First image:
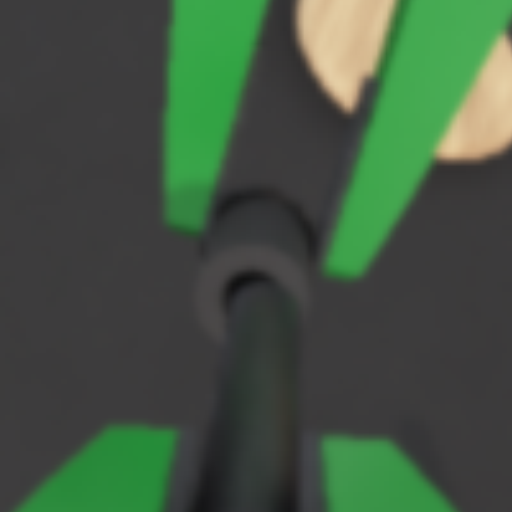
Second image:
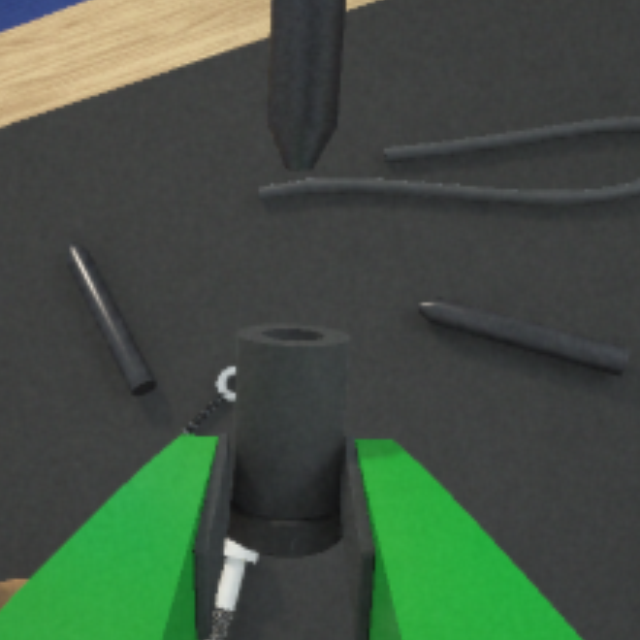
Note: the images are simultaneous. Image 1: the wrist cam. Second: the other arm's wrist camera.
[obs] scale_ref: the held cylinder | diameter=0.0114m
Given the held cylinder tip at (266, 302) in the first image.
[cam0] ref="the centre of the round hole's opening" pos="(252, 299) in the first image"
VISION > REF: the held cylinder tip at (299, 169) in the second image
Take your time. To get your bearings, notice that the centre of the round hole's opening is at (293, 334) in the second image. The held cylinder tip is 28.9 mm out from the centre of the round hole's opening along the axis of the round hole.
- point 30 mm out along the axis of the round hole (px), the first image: (246, 358)
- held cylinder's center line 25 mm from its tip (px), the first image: (260, 358)
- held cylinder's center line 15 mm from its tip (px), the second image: (304, 68)
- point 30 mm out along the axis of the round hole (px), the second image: (301, 165)
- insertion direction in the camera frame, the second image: [-0.04, 0.96, 0.29]
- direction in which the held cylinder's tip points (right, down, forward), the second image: [-0.06, 0.96, 0.28]
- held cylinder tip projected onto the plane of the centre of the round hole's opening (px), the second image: (291, 345)
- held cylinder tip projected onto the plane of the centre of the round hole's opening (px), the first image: (269, 251)
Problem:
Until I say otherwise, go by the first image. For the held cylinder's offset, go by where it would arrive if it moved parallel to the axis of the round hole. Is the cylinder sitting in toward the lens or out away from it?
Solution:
in
